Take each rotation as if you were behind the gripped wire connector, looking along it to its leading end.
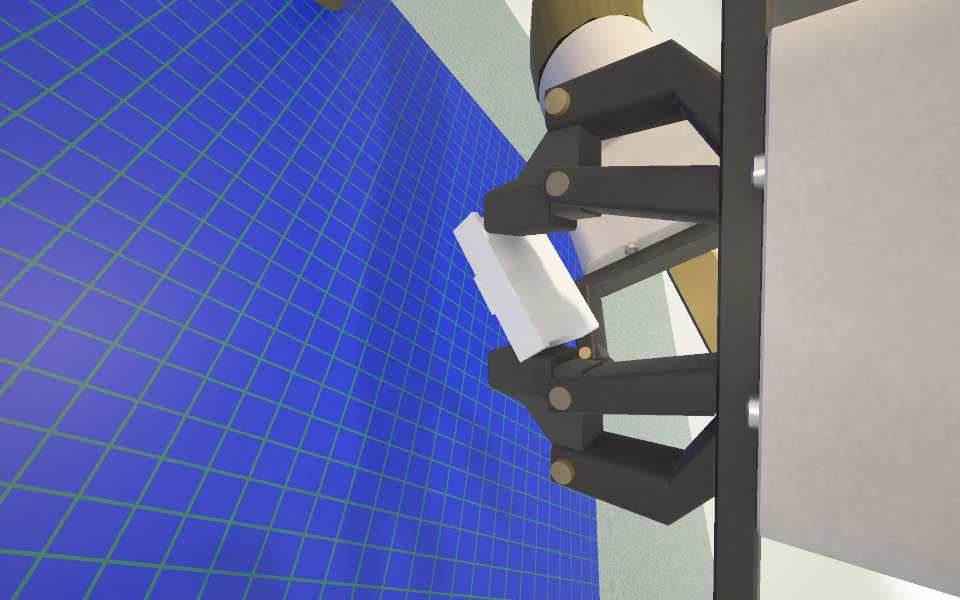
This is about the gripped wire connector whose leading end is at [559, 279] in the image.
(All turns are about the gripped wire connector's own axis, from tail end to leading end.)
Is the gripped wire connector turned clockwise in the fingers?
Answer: no

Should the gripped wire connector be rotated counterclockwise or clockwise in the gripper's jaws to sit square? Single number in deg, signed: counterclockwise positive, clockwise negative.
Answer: -32
